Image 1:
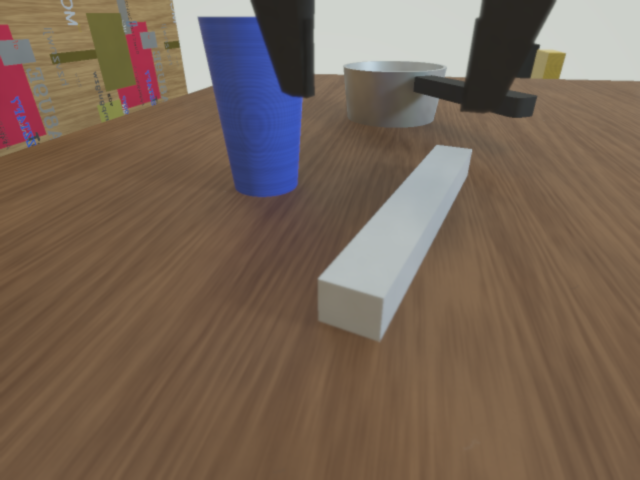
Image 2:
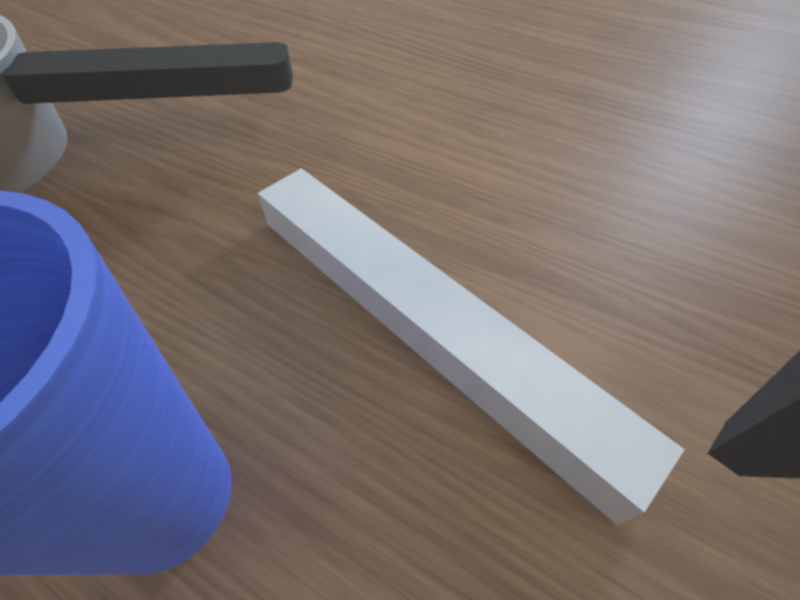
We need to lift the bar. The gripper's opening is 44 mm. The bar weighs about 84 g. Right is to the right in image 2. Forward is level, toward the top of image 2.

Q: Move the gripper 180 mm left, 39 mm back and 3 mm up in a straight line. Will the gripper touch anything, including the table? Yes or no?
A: Yes
